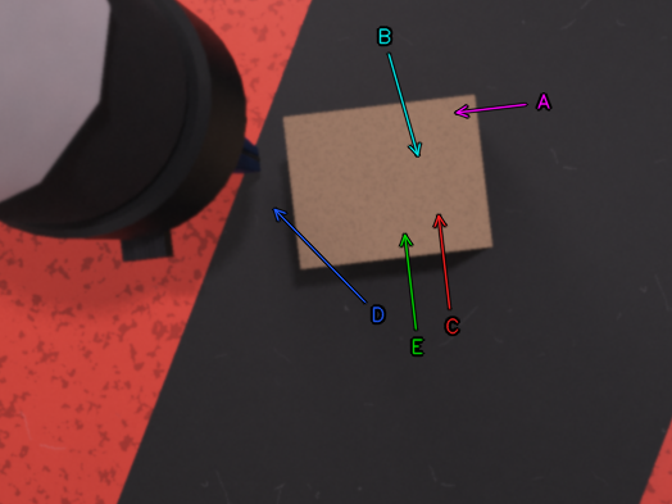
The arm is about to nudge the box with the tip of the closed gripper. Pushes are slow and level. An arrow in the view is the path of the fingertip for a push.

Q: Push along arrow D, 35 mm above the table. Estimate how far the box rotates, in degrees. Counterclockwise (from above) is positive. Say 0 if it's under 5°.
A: -32
